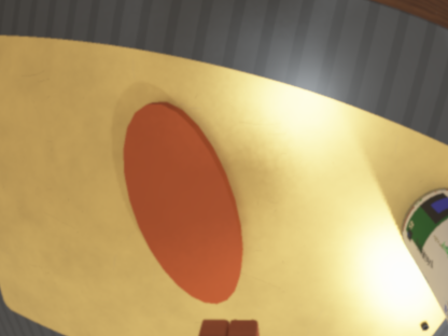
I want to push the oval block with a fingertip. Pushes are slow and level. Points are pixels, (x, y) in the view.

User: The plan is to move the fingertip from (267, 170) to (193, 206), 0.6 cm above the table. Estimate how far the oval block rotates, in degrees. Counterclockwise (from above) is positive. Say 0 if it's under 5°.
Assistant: 0
